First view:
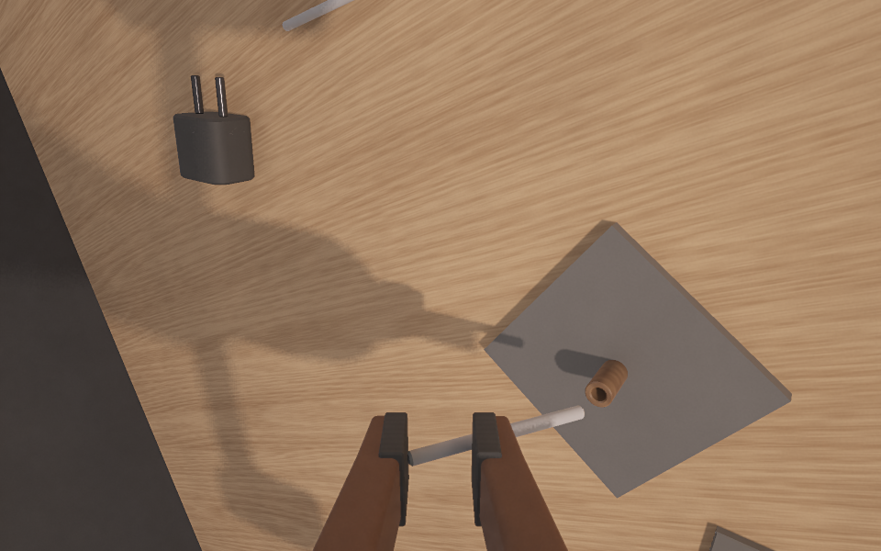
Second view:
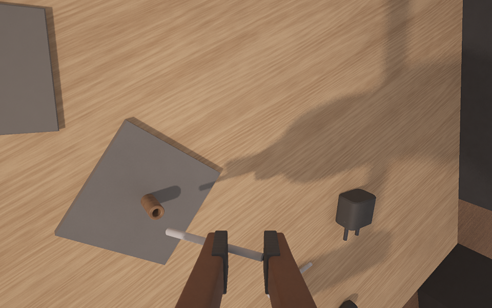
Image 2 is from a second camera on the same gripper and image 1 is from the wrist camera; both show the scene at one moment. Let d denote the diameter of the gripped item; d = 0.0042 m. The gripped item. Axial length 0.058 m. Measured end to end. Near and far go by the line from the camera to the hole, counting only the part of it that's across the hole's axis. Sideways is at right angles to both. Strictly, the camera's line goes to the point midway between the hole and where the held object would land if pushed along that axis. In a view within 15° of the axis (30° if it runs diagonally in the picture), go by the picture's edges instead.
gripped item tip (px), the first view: (581,411)
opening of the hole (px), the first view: (598,394)
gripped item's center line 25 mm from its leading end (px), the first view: (512,430)
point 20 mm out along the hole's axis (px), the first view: (577,424)
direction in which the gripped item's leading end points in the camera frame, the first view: [0.92, -0.13, 0.36]
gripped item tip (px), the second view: (167,231)
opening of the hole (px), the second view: (157,212)
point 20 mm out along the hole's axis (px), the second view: (168,228)
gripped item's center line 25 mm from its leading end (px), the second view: (205,241)
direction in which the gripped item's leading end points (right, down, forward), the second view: [-0.91, -0.13, 0.38]
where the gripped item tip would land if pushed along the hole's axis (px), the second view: (157,217)
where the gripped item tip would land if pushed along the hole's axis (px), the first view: (599,387)
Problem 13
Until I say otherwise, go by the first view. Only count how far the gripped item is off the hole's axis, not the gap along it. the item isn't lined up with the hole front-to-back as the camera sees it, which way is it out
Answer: forward, toward the camera
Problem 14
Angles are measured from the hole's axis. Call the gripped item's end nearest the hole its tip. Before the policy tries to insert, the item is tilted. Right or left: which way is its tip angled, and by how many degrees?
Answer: Right, 30 degrees
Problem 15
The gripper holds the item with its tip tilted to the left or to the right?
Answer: The tip is tilted to the right.
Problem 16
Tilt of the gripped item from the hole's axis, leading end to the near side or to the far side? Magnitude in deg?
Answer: 15° to the near side
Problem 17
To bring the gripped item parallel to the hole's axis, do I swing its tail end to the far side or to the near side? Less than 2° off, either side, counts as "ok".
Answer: near side
